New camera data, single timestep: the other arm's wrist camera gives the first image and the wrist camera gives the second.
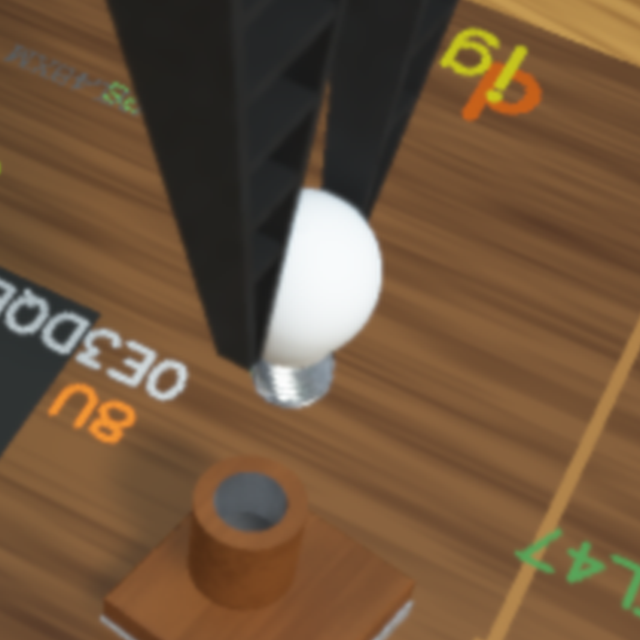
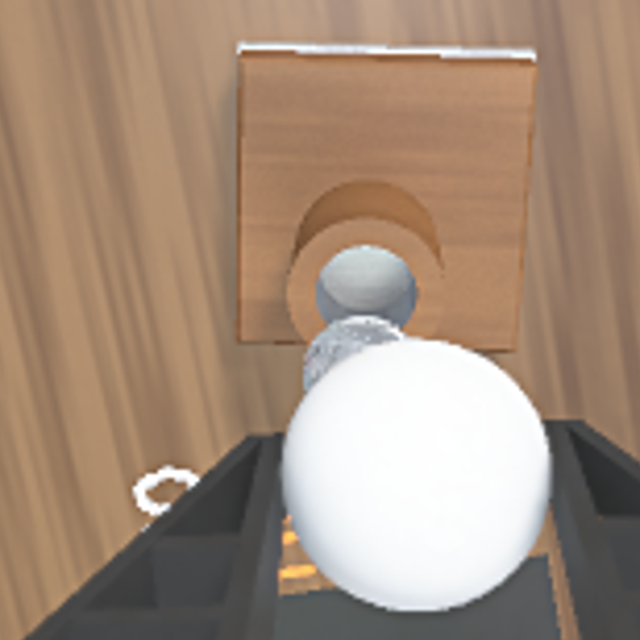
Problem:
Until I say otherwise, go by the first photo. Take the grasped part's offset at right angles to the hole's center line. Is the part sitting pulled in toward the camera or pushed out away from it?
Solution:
Pulled in toward the camera, 1.7 mm.
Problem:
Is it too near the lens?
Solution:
Yes
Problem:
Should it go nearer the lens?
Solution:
No
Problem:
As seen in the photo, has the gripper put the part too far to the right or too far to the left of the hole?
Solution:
It has put it too far to the right.
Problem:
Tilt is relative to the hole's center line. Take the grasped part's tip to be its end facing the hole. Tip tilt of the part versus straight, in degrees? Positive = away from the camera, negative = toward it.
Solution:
+10.3°
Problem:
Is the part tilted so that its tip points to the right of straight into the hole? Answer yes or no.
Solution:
yes
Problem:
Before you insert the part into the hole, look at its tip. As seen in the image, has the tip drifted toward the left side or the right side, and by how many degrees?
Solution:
The right side, 3.8 degrees
